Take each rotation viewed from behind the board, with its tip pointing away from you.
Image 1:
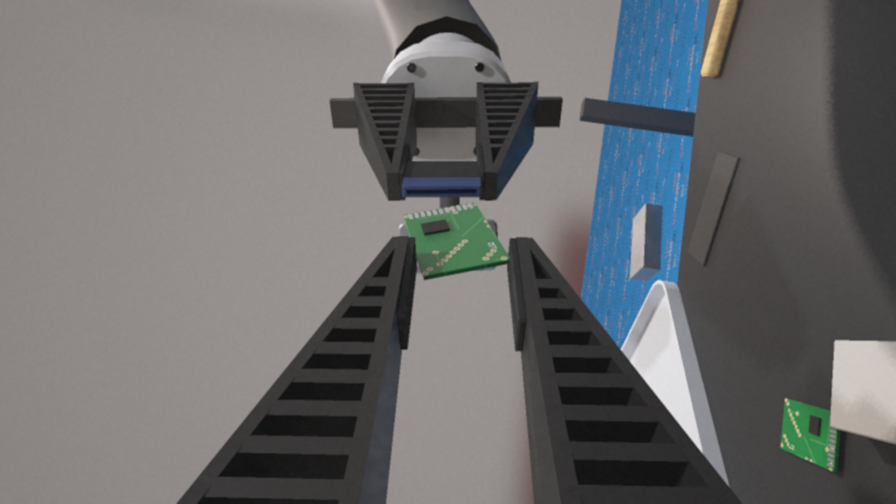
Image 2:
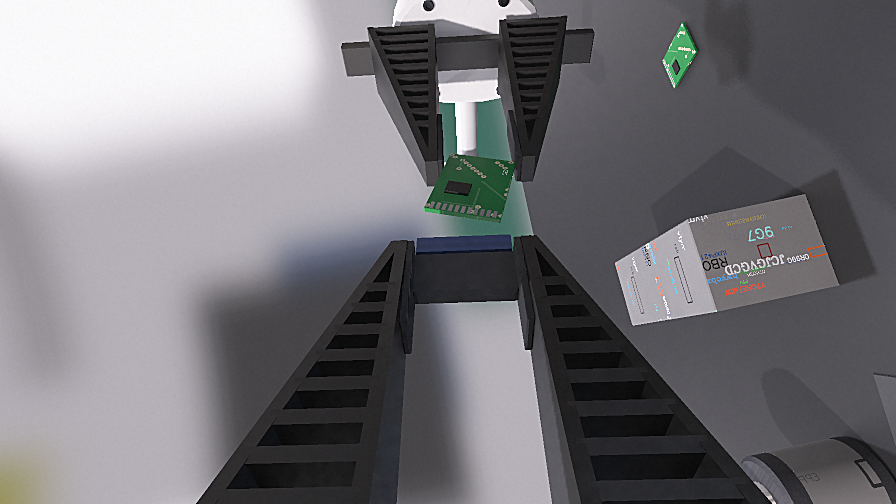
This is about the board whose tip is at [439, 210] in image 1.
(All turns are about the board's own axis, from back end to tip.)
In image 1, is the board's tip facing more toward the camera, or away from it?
Away

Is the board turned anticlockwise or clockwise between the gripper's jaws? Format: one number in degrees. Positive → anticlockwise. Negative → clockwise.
4

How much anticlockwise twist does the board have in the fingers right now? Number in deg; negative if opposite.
4

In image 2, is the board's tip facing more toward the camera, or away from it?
Toward
